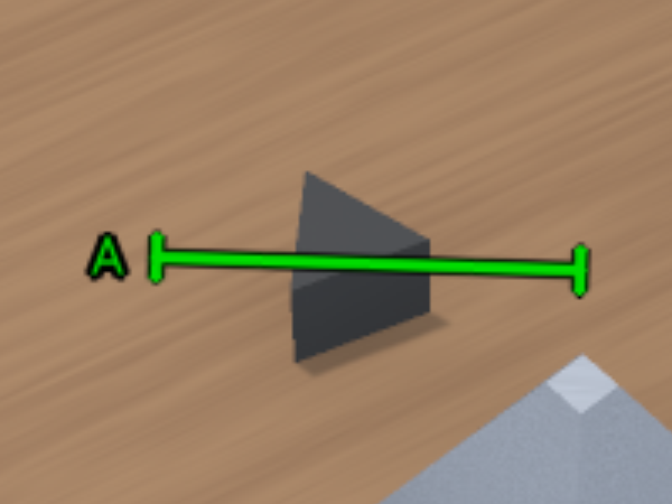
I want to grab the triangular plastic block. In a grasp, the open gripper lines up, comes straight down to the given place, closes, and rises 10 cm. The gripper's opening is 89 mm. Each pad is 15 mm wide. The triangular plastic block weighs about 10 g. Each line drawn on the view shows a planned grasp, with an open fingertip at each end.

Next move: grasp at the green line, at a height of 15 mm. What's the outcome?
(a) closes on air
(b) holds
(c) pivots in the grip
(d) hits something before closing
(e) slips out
b
